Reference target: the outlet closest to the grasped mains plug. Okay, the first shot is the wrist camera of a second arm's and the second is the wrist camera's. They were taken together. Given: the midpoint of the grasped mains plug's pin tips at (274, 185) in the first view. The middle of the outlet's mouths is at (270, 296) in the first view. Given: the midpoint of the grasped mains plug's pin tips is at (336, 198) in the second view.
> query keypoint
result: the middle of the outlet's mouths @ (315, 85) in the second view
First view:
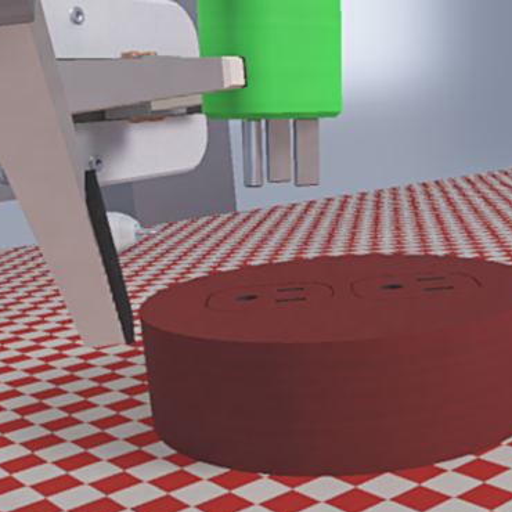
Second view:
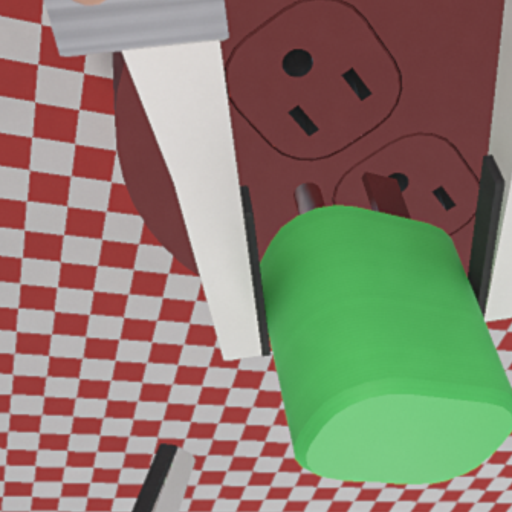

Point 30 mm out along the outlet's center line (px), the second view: (344, 183)
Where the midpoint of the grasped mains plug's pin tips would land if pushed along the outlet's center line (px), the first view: (284, 297)
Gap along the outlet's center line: 27.9 mm
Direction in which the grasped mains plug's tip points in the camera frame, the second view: [-0.22, -0.78, 0.58]
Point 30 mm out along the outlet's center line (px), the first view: (259, 176)
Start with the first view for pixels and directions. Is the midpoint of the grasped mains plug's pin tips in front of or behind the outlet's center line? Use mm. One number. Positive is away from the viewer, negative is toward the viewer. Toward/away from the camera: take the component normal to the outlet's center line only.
-3.5
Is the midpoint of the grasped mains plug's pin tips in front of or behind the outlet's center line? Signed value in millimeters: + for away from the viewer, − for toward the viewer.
-3.5
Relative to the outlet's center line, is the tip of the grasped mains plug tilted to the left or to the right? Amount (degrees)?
Left, 3°
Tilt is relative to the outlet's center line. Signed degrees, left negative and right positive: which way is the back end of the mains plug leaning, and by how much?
+3°
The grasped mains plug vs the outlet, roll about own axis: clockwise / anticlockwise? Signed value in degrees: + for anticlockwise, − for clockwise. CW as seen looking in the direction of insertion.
31
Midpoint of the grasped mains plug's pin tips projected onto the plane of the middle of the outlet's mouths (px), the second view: (311, 107)
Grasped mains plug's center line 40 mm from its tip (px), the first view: (270, 9)
